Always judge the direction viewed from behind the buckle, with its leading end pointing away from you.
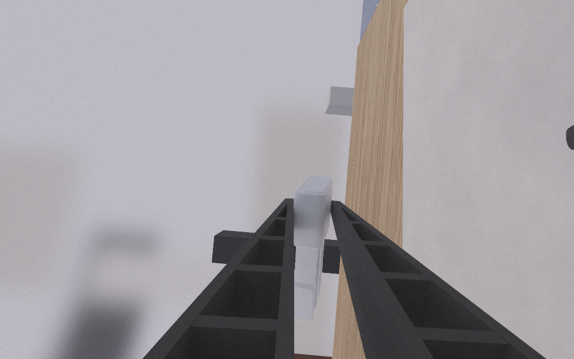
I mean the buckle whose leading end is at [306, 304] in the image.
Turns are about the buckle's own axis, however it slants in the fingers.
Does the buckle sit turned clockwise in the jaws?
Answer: yes
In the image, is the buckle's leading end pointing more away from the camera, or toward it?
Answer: away
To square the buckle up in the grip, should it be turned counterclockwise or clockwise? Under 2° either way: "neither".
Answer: counterclockwise
